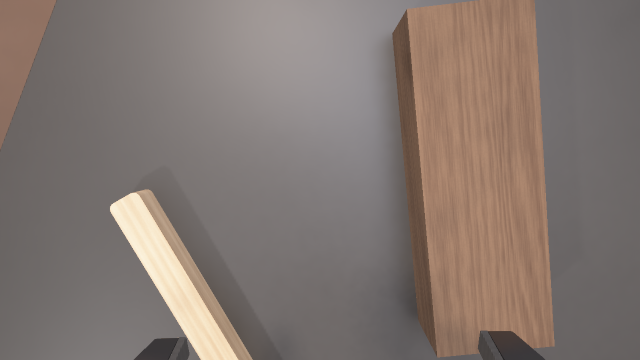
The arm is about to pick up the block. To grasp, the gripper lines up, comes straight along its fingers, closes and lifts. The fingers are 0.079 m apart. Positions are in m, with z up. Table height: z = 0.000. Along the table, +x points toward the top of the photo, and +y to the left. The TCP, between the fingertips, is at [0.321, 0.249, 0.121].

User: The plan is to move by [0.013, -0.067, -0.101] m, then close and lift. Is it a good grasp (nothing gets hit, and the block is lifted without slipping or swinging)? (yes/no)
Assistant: yes

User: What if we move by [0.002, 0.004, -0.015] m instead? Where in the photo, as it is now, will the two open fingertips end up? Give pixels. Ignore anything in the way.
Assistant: [191, 312] and [444, 306]

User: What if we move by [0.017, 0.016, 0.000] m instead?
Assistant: [128, 285] and [420, 278]
